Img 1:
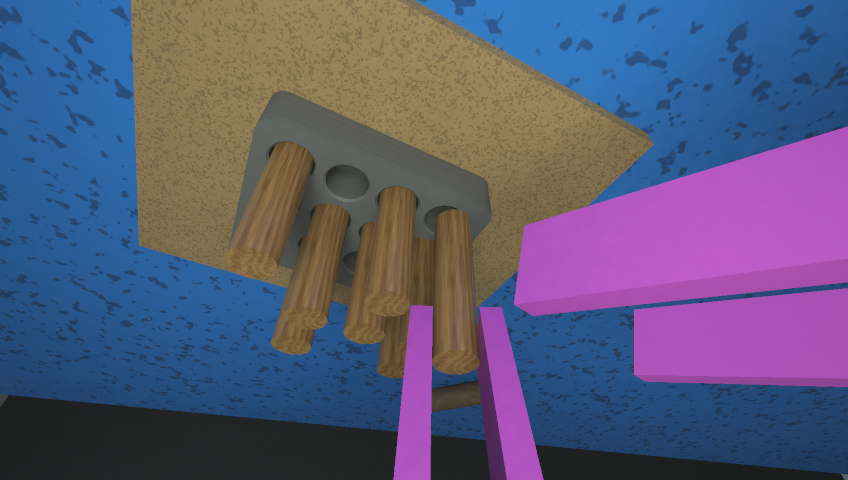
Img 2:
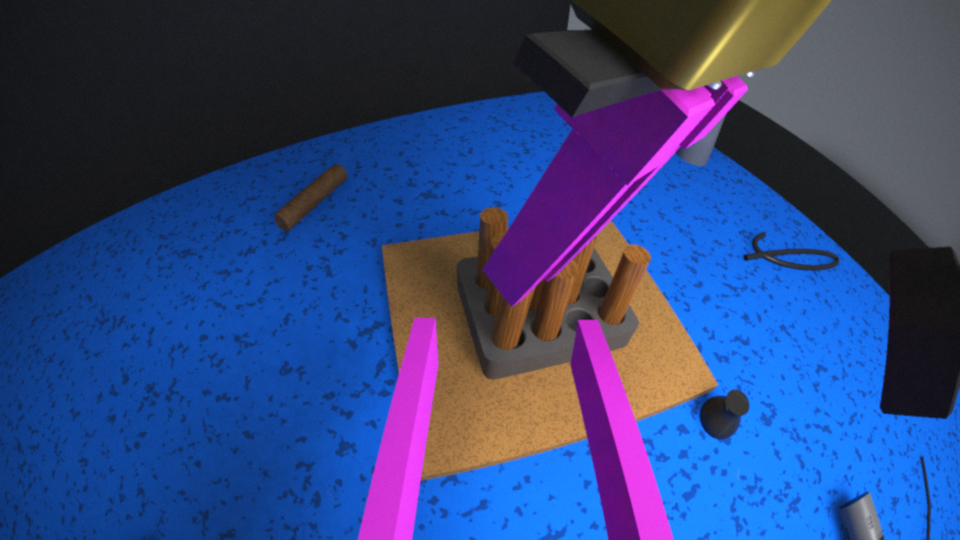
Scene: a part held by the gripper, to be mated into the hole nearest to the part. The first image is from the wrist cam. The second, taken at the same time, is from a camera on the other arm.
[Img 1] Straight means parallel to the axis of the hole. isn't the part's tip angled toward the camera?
no
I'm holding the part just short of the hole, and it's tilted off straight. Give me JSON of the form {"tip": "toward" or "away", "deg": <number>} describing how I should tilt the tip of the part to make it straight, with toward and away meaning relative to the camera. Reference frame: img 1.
{"tip": "toward", "deg": 3}
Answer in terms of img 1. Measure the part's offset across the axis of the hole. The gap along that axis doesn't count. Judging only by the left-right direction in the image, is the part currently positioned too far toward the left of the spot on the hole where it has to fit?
No
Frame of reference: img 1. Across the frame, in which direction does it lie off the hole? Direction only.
right
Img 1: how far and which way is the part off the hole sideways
3.9 mm right
